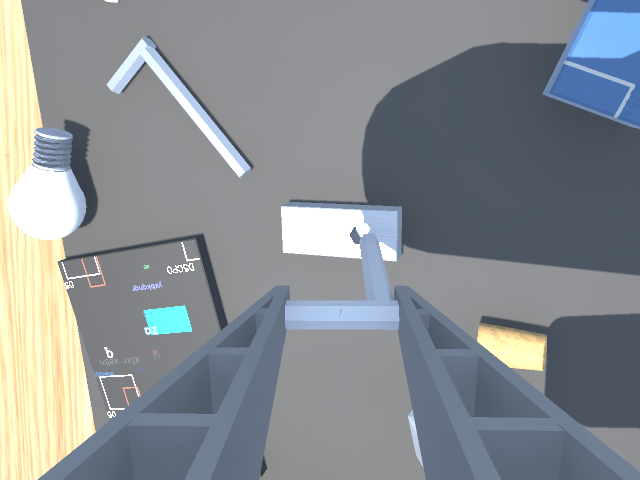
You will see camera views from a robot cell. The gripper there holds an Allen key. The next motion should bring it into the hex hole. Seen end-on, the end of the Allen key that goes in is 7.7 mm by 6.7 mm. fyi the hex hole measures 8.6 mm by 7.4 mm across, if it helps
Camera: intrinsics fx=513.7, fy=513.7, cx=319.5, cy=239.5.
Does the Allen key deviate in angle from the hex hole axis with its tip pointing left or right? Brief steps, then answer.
Tip at [368, 240]
50 mm back along its center line: [377, 284]
If it were straight, that would be at [330, 281]
The difference has a component of 45.0 px right
At about 3.12 px/mm, that's 45.0 / 3.12 = 14.4 mm
Its rear end leans asin(14.4 / 50) = 17° that way, so its tip points left
Final answer: Left
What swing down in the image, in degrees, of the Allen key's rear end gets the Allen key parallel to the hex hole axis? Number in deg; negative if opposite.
0
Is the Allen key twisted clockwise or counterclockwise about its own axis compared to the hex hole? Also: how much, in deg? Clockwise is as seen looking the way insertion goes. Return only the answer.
1° clockwise
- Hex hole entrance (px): [359, 235]
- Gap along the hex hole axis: 7.2 mm
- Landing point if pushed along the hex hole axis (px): [372, 236]
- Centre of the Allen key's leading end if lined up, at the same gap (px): [354, 239]
